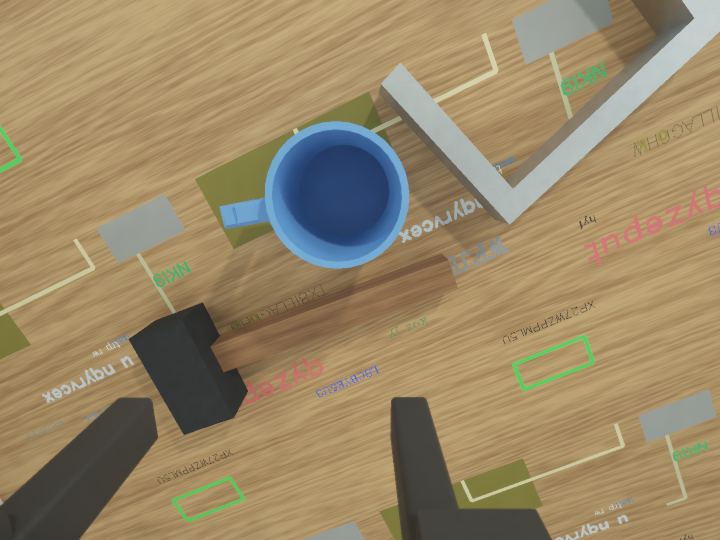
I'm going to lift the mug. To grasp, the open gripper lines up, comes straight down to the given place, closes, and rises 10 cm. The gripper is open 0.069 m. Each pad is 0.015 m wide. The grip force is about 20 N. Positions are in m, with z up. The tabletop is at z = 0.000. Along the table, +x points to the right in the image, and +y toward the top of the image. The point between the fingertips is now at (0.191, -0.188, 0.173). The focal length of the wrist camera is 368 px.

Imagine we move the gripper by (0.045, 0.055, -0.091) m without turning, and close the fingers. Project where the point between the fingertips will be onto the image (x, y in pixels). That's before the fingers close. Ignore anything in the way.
(399, 205)

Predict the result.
It's held firmly, and lifts cleanly.

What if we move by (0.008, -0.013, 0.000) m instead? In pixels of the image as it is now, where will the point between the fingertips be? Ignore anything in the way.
(301, 454)

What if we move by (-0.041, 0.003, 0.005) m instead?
(121, 418)
